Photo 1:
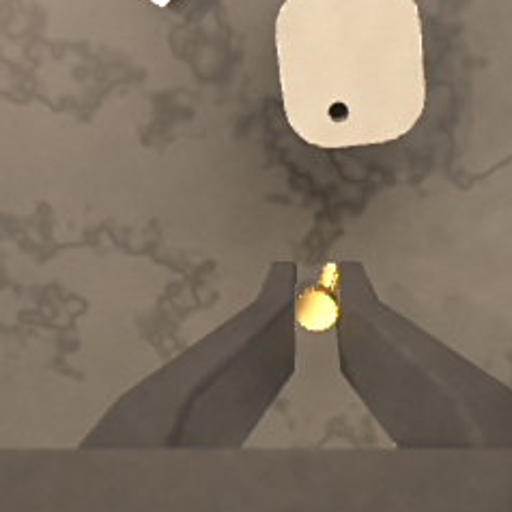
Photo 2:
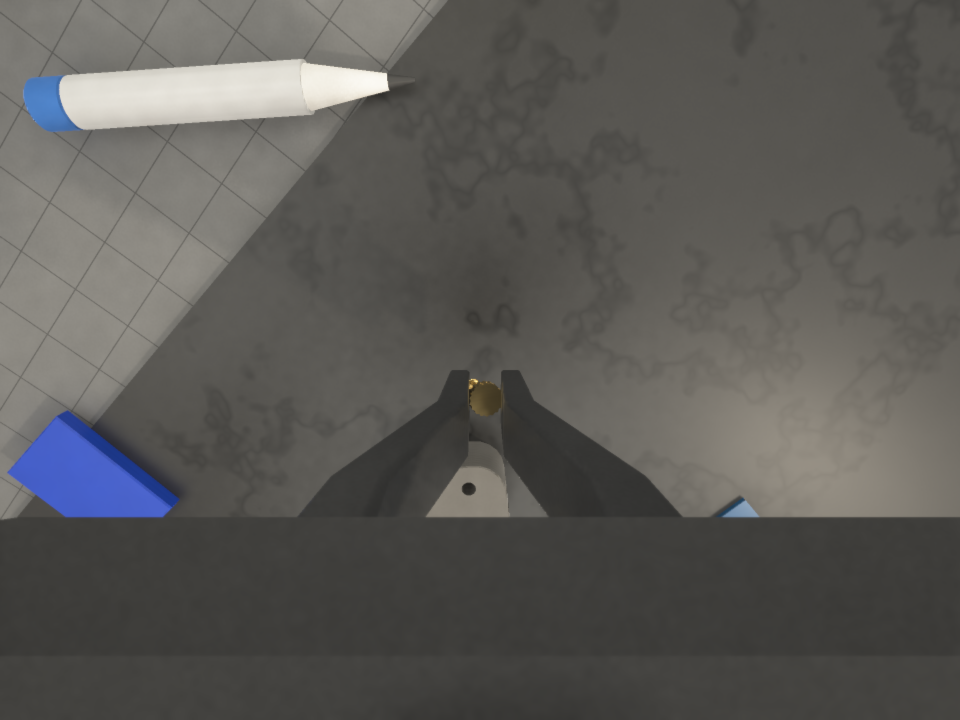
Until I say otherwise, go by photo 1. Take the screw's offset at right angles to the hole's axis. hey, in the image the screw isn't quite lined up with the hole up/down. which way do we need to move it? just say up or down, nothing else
up
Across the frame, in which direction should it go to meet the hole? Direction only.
right
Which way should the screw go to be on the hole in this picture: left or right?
right
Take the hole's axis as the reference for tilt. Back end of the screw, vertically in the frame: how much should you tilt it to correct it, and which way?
7°, up
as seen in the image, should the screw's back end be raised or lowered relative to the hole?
it should be raised.
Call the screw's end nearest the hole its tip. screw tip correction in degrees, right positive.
-10
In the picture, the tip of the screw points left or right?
right
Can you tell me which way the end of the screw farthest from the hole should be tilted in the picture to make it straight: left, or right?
Right
